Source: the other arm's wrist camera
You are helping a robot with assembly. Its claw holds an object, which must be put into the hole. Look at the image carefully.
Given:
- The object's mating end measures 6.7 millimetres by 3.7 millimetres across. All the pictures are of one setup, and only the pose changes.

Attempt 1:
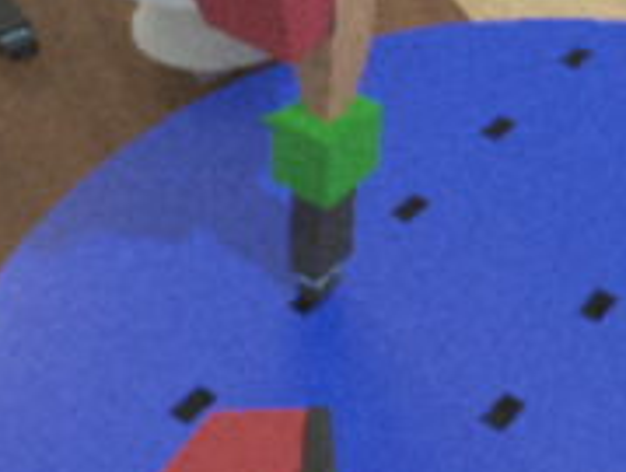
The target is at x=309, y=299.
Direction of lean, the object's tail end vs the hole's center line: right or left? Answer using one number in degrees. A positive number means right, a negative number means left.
2
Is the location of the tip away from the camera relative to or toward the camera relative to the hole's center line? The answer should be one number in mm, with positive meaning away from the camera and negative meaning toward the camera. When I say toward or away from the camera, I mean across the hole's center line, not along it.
2.1
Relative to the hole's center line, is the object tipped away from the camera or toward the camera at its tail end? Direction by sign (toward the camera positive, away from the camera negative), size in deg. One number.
-2
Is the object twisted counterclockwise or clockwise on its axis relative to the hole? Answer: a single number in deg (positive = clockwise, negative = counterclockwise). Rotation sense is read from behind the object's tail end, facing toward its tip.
-1
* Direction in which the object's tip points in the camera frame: [-0.03, 0.76, 0.65]

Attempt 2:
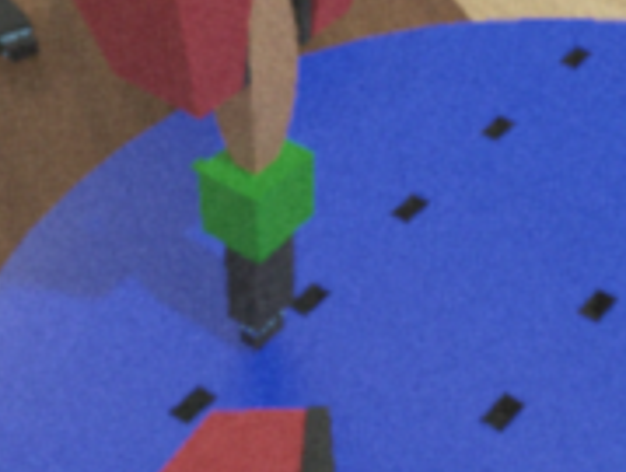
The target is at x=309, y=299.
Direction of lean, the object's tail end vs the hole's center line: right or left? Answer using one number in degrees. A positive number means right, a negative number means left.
0
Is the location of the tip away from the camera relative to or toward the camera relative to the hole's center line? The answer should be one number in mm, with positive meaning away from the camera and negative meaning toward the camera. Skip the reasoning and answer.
-8.7
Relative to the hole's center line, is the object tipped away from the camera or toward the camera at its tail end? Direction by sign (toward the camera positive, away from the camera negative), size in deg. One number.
0
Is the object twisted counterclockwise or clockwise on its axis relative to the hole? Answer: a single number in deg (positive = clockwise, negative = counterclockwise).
-1
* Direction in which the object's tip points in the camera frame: [0.01, 0.73, 0.68]
